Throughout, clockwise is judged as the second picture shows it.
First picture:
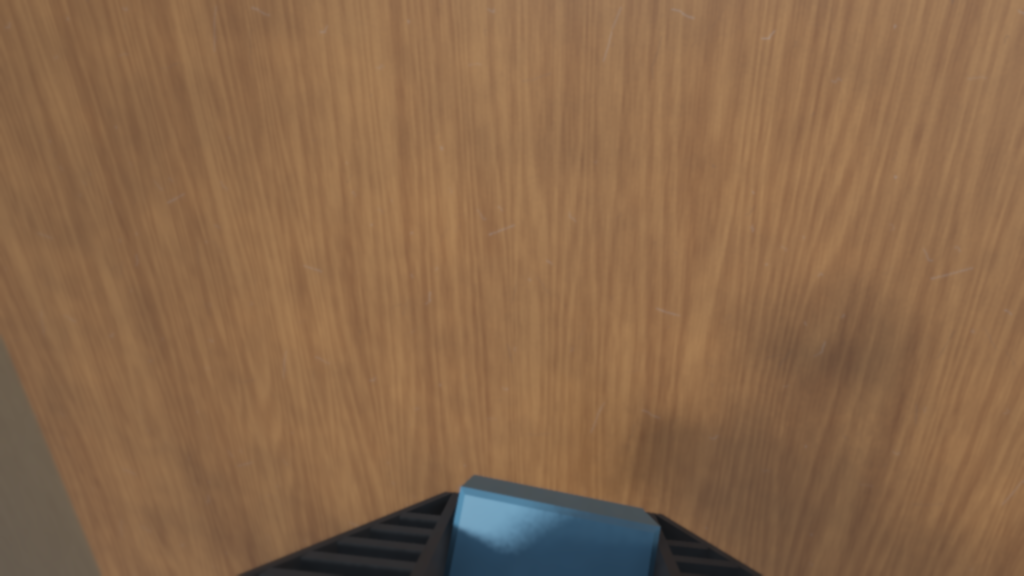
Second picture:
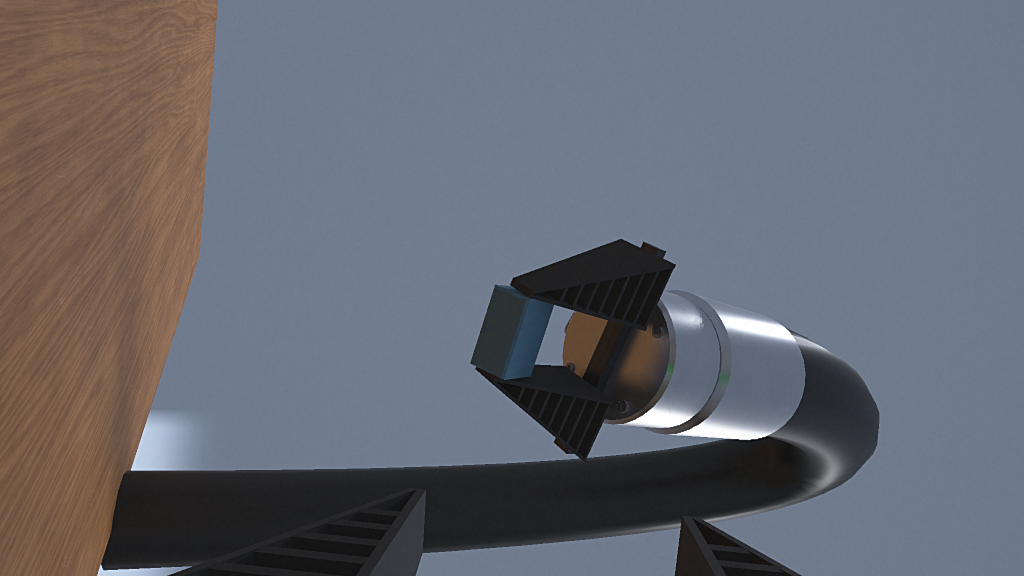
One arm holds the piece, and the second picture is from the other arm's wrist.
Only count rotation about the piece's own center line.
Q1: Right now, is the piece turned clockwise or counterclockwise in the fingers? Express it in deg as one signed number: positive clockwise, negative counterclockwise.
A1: -5
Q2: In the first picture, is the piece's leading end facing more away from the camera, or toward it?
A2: Away
